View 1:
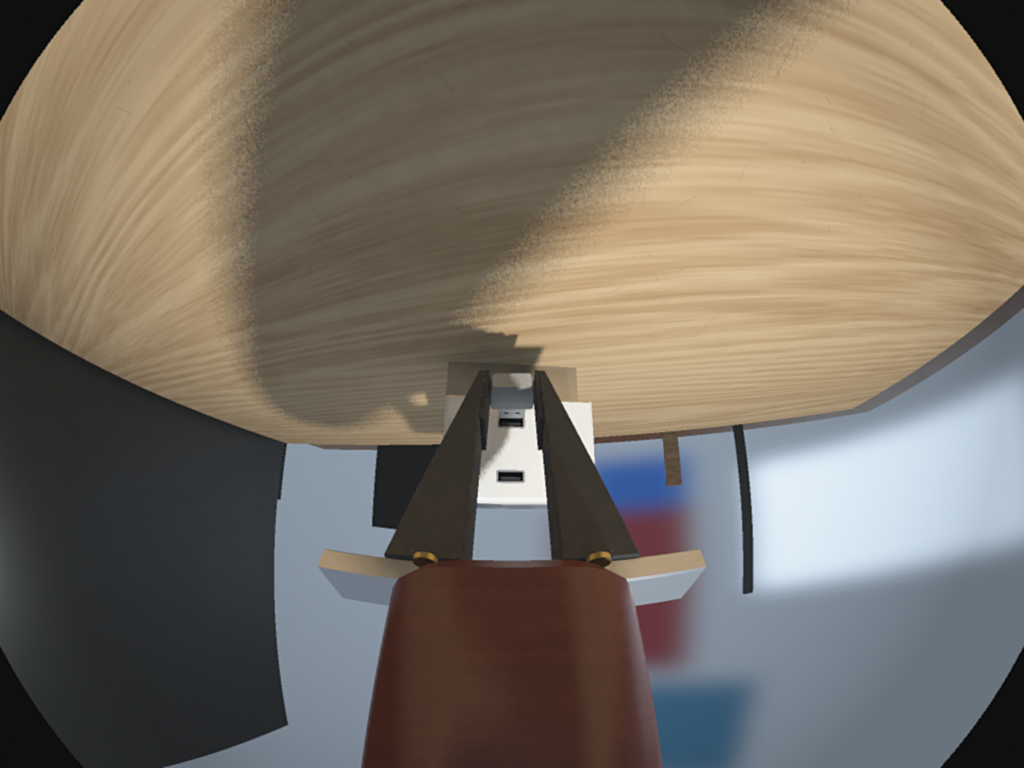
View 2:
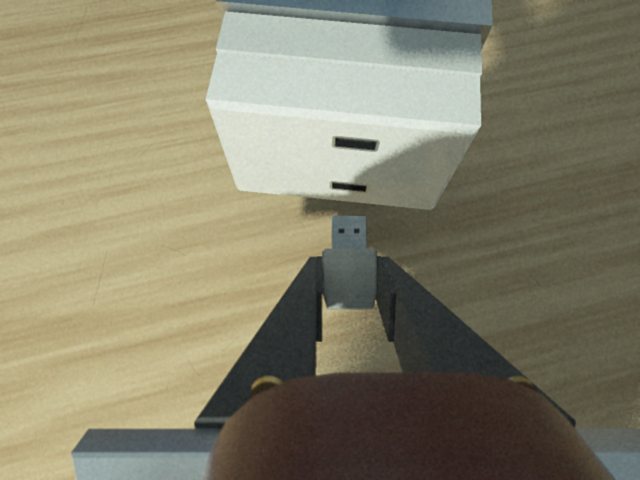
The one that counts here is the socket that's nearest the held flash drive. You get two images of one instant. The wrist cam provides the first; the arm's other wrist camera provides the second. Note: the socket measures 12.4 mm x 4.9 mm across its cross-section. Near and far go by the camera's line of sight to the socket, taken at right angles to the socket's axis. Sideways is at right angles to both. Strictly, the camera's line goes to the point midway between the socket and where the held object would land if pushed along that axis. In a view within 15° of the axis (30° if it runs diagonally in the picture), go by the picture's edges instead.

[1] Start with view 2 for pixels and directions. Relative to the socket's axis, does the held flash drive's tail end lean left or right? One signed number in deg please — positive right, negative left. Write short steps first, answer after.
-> Tip at [348, 217]
30 mm back along its center line: [349, 303]
If it were straight, that would be at [340, 300]
The difference has a component of 9.6 px right
At about 3.03 px/mm, that's 9.6 / 3.03 = 3.2 mm
Its tail end leans asin(3.2 / 30) = 6° that way, so its tip points left
Final answer: 6
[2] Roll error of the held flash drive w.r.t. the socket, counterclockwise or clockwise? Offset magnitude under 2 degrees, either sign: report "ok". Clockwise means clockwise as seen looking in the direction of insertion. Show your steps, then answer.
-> Across its tip, its midline runs from [331, 217] to [365, 217]
Matched to the socket, that would run from [331, 217] to [365, 217]
So it's rolled about 0°
Final answer: ok
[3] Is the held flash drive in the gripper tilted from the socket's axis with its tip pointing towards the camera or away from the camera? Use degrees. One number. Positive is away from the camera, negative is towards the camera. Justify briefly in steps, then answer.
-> Tip at [348, 217]
30 mm back along its center line: [349, 303]
If it were straight, that would be at [340, 300]
The difference has a component of 3.1 px away from the camera
At about 0.73 px/mm, that's 3.1 / 0.73 = 4.2 mm
Its tail end leans asin(4.2 / 30) = 8° that way, so its tip points towards the camera
Final answer: -8
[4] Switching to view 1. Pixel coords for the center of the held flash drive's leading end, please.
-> [512, 413]
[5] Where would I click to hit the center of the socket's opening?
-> [511, 421]
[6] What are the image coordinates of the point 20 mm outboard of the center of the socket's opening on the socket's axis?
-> [515, 410]
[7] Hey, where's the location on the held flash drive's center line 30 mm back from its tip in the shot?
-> [512, 382]
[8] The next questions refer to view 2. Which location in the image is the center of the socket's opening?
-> [349, 187]
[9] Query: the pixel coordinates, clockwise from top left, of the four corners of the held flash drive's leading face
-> [331, 215], [366, 215], [365, 218], [331, 218]
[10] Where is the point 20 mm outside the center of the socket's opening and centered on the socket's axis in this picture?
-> [344, 238]
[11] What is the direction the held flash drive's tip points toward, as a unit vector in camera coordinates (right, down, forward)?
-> [0.00, -0.97, 0.23]
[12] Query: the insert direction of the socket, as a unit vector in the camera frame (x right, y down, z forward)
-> [0.11, -0.93, 0.36]
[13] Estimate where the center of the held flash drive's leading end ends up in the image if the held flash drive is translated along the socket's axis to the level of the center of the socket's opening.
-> [351, 188]
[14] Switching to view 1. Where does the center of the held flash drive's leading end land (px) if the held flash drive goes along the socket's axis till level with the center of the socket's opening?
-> [509, 419]
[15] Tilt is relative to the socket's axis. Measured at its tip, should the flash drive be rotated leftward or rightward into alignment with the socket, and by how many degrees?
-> Leftward, 9°
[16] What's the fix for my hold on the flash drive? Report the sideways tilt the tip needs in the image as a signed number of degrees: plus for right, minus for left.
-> -9°
